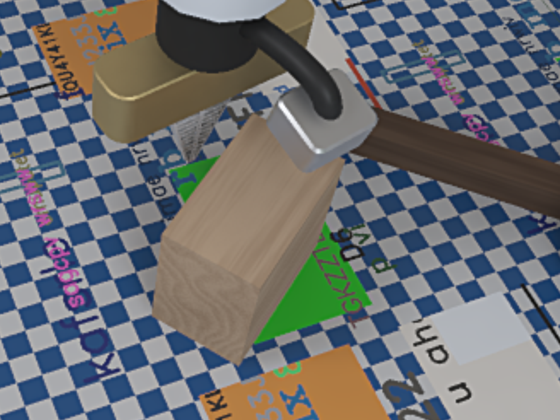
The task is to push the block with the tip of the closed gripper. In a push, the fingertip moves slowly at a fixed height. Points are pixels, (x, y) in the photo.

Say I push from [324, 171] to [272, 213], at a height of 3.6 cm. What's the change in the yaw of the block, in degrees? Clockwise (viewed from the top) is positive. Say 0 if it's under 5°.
0
